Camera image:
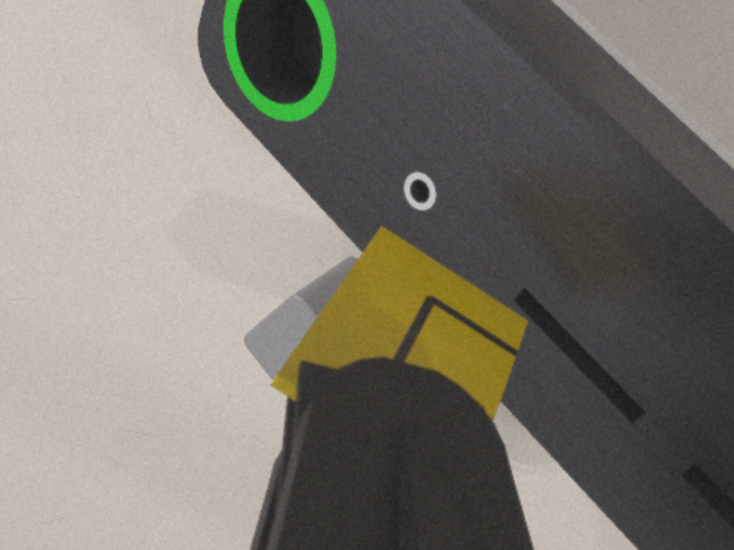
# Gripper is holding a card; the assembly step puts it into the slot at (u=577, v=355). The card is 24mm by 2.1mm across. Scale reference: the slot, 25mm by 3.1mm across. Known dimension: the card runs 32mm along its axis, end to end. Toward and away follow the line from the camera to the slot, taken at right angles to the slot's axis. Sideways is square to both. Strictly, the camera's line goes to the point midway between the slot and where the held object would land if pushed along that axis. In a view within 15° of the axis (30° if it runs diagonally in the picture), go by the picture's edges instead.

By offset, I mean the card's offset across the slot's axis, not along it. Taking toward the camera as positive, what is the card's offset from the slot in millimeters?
-1.2 mm

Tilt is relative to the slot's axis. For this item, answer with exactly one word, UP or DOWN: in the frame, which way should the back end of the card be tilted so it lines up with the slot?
UP

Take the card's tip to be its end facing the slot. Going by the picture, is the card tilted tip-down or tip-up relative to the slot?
tip-up

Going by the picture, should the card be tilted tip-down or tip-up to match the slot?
tip-down

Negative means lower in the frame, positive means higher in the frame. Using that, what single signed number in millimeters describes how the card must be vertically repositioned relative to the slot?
-19.2 mm

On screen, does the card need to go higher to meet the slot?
No

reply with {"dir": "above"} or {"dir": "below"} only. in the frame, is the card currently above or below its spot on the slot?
{"dir": "above"}

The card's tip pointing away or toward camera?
away

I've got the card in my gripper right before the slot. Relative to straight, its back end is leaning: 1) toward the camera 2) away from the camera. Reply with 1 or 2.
1

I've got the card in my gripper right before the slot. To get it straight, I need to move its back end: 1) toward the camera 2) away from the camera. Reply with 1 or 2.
2
